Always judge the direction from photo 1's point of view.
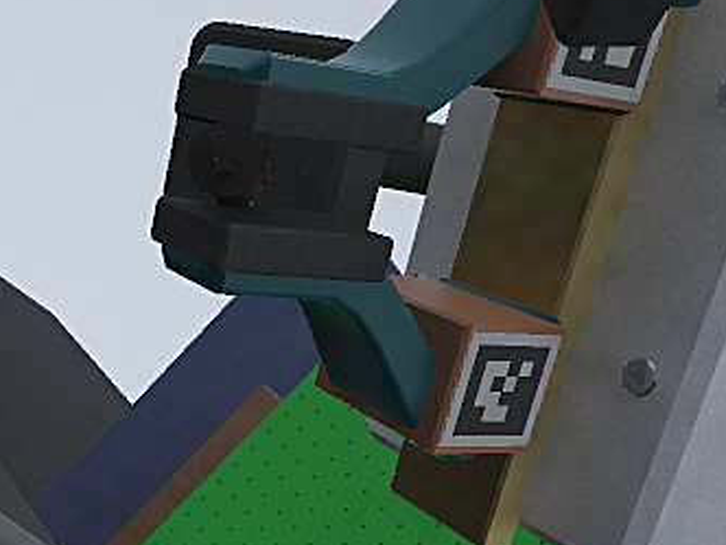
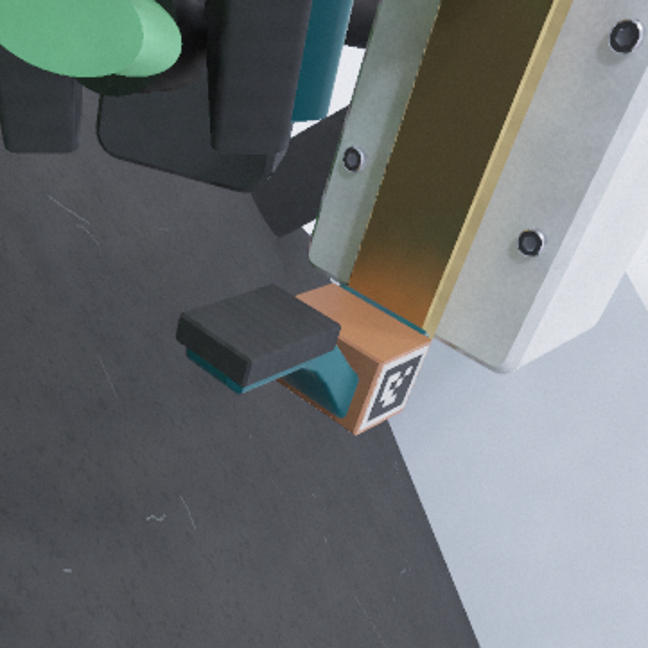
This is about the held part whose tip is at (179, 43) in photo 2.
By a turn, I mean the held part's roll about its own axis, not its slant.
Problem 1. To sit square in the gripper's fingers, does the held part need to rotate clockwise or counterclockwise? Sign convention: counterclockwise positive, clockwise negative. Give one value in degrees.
-18

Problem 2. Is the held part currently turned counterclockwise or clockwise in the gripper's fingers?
Counterclockwise
